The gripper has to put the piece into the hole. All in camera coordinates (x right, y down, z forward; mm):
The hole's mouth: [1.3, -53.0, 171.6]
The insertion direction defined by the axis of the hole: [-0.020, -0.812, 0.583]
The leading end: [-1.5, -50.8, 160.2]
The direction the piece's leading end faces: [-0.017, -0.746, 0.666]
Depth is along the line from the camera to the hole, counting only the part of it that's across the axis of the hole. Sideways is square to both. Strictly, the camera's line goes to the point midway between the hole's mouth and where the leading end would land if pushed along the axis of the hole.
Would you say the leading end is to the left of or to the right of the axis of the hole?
Left
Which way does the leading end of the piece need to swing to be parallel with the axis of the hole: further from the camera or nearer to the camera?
Nearer
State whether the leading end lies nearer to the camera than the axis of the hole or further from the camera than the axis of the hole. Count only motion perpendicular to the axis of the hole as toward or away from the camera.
Nearer
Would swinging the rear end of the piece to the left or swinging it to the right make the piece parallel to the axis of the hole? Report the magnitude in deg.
0 deg
